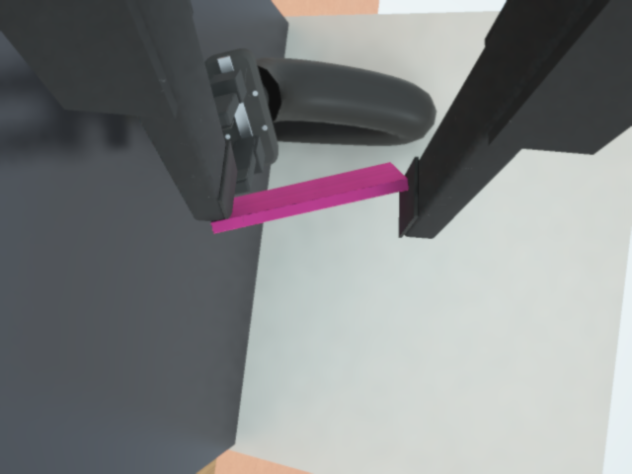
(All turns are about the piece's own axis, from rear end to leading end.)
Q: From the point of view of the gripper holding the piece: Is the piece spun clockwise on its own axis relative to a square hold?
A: No
